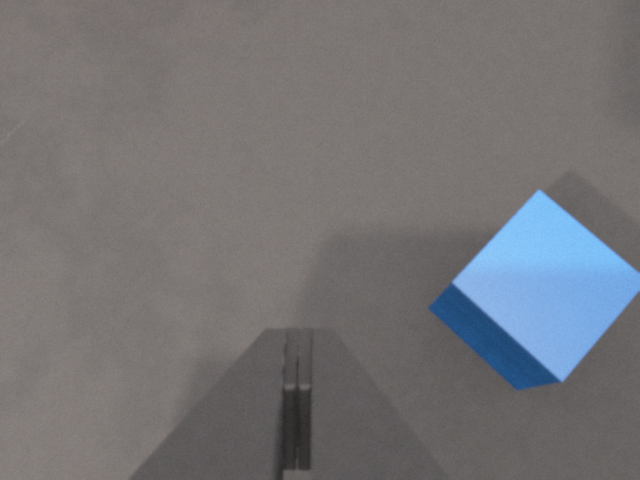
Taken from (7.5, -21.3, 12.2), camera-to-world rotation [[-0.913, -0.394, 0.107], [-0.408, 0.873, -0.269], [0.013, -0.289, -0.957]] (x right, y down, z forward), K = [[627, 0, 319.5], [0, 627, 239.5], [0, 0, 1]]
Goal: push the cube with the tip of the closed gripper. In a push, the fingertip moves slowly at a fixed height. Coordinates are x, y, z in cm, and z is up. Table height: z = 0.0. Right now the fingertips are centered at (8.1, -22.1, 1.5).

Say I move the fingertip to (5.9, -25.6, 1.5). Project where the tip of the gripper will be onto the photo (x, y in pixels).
(489, 240)

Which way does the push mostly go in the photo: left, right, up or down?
right

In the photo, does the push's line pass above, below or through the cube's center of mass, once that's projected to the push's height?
Above it

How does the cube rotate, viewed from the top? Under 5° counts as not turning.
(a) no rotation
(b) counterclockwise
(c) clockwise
c

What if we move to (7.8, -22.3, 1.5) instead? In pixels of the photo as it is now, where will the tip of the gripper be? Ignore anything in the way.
(317, 365)
